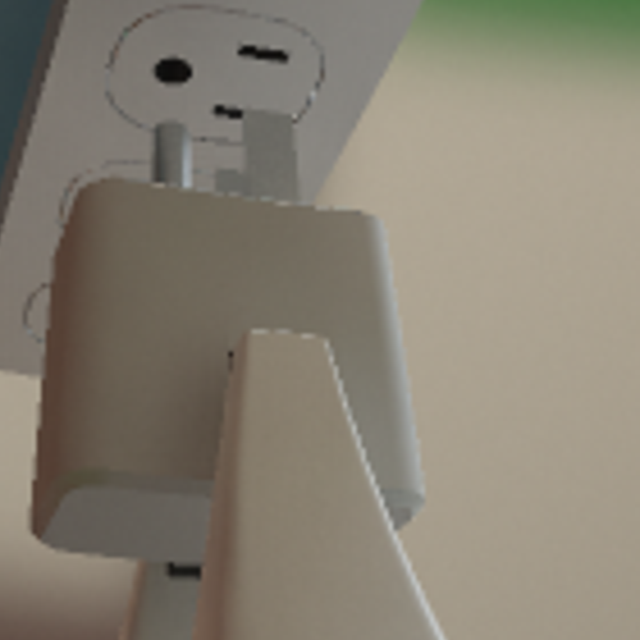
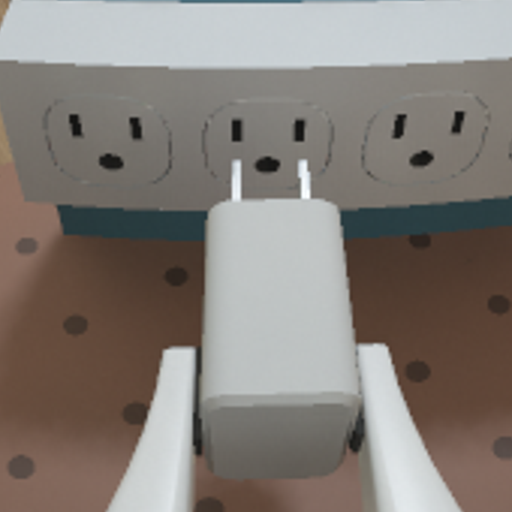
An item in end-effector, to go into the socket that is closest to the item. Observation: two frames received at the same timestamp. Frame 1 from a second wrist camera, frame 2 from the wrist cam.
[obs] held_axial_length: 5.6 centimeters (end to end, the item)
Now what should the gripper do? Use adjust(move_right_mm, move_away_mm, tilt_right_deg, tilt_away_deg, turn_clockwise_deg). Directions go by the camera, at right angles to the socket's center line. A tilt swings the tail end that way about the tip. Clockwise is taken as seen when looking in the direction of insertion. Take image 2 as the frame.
adjust(0.1, -0.2, 0, 0, 0)
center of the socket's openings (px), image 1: (214, 78)
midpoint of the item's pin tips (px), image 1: (214, 137)
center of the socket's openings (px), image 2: (267, 147)
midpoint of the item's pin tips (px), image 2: (268, 186)
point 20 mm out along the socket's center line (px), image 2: (270, 221)
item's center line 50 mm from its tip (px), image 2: (276, 412)
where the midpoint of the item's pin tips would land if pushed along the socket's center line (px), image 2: (267, 147)
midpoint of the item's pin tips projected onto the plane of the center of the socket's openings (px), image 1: (213, 78)

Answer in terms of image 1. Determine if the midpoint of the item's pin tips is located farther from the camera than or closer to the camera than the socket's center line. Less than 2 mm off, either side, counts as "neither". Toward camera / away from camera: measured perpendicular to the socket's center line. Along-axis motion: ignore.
neither
